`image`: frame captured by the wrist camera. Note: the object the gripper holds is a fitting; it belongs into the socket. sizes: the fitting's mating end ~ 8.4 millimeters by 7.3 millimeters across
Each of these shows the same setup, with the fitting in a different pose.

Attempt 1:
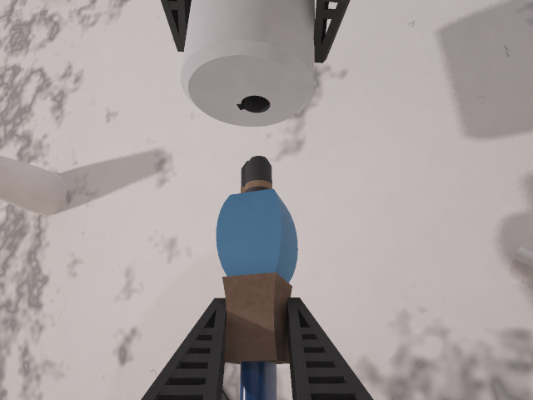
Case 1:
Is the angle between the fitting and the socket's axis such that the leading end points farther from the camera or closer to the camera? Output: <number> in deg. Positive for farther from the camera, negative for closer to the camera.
+1.4
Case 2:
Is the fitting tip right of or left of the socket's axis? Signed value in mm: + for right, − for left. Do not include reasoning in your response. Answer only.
+1.9
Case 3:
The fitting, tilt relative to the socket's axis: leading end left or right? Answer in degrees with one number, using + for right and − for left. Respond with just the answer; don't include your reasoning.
-3.2
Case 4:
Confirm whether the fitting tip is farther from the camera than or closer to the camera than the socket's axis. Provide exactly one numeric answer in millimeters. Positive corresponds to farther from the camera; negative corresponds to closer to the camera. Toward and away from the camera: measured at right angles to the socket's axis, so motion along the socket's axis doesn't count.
+4.0
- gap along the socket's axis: 15.4 mm

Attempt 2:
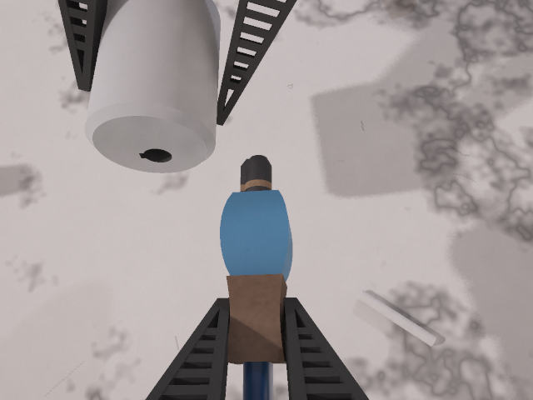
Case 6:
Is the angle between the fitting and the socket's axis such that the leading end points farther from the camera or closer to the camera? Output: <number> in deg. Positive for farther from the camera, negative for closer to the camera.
-0.8
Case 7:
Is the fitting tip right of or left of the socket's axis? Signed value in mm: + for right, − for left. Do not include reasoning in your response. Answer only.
+28.5
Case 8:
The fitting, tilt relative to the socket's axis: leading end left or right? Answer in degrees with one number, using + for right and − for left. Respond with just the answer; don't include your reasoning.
-0.1
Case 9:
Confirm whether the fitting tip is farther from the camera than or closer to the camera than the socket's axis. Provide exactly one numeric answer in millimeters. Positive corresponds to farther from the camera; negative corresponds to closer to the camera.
-12.2
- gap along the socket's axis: 5.7 mm

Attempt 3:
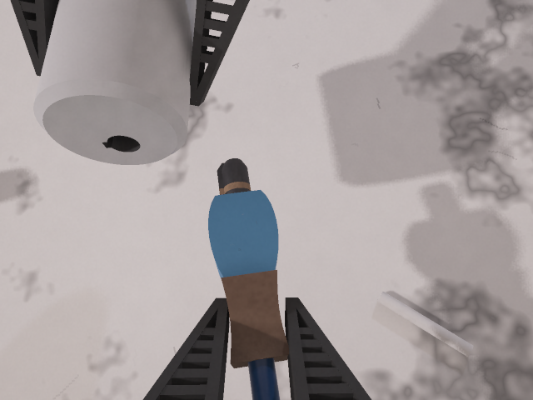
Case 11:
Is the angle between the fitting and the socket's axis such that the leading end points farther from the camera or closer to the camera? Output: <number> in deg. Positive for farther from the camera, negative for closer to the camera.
+2.7
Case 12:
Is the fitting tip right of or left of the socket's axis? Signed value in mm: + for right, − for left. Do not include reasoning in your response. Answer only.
+29.2
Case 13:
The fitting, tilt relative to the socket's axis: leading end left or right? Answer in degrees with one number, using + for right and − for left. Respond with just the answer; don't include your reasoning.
-7.7
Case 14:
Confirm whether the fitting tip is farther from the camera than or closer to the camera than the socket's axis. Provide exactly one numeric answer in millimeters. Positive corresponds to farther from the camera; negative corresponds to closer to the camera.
+2.7
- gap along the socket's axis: 0.8 mm

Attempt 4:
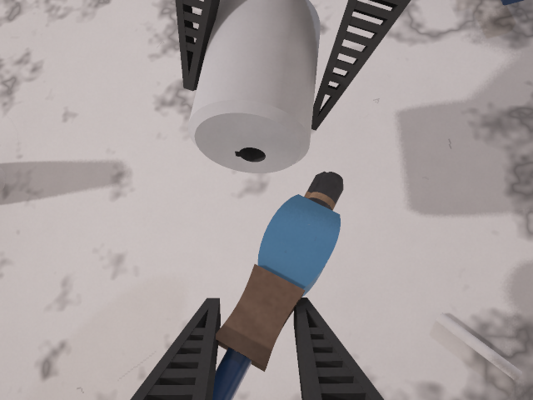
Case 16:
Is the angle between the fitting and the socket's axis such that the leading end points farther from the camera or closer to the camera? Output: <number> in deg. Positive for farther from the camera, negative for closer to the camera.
-0.6
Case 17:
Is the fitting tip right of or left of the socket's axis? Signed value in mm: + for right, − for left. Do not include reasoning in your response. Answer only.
+24.5
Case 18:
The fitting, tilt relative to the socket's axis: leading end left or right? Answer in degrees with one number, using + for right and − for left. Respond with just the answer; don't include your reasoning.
+21.1
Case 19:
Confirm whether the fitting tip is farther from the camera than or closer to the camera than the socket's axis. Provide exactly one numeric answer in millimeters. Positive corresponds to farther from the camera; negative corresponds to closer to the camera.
-8.9
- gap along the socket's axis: 9.8 mm

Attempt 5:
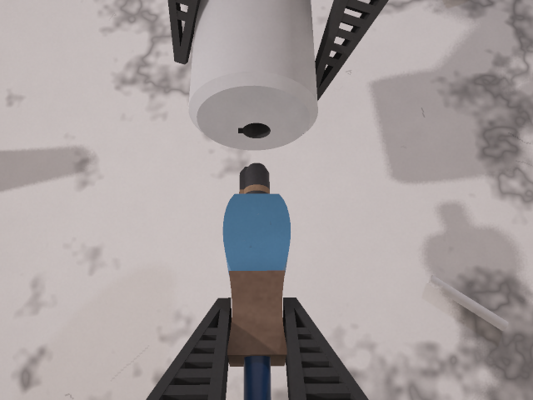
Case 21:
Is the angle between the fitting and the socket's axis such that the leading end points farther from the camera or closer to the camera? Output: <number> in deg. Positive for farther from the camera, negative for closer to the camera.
+6.2
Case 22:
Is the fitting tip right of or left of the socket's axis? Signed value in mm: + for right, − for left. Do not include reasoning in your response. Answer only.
+0.1
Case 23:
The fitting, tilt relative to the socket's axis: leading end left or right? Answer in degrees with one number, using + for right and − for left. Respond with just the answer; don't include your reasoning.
-0.2
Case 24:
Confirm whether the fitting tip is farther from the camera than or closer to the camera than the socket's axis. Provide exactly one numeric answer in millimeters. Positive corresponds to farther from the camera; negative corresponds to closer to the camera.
+2.2
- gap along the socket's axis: 11.0 mm

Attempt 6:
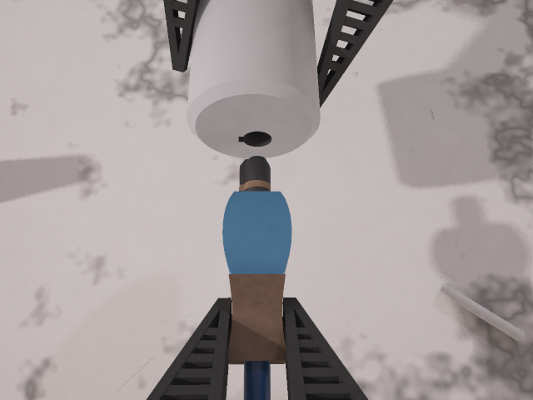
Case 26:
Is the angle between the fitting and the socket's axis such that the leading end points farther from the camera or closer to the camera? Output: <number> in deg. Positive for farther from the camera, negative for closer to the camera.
0.0
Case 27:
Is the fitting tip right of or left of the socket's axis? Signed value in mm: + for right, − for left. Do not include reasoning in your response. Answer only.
0.0
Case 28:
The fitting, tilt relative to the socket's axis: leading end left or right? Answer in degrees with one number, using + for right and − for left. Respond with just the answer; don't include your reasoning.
0.0
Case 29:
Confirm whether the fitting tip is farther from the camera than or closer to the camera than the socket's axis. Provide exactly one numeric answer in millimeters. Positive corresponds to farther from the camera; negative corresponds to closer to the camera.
0.0
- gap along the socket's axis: 6.7 mm

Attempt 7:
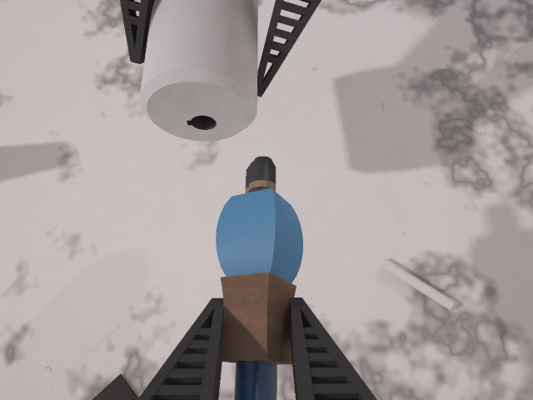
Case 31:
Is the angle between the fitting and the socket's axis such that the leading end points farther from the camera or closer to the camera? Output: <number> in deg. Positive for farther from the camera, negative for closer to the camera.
0.0
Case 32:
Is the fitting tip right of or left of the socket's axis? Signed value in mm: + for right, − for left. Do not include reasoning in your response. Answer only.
+18.1
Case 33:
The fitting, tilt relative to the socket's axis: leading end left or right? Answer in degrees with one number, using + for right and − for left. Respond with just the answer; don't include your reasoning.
+1.4
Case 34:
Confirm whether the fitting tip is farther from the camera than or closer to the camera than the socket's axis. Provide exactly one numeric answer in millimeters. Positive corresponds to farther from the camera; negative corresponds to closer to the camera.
-14.4
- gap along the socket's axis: 20.8 mm

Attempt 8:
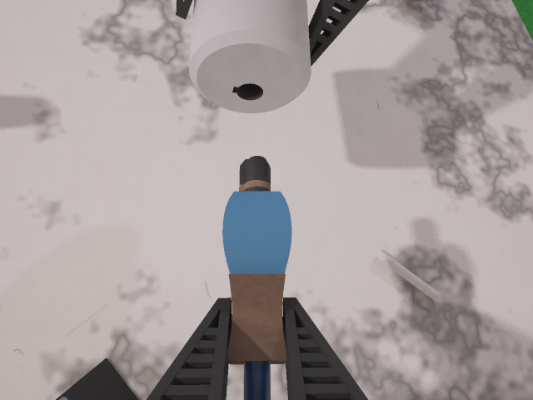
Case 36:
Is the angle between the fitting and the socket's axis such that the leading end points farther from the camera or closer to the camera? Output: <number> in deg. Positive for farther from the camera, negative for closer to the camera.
0.0
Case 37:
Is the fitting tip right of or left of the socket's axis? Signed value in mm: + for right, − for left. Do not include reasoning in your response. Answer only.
+2.2
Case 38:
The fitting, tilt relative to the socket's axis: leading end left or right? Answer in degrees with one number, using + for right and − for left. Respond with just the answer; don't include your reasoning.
0.0
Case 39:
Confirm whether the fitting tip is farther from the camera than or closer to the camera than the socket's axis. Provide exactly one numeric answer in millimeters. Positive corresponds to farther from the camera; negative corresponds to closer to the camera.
-4.1
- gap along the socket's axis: 26.1 mm
